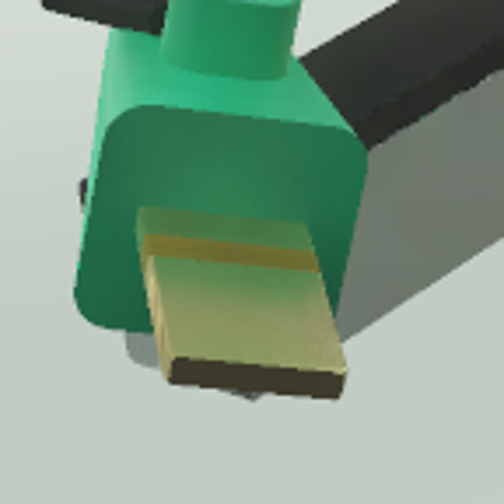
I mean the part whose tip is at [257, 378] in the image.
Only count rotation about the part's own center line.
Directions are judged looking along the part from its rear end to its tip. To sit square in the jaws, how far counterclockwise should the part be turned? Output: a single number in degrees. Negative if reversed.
-20

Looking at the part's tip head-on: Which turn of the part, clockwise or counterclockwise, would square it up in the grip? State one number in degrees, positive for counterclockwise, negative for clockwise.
20
